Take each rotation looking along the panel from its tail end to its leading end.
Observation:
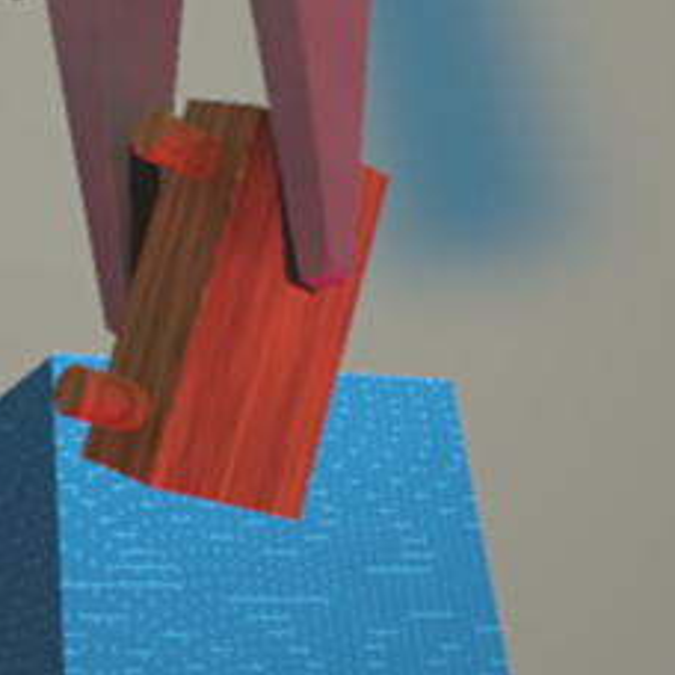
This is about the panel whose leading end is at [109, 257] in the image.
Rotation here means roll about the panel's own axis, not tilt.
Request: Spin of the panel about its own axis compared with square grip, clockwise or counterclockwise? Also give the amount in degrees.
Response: Counterclockwise, 24 degrees
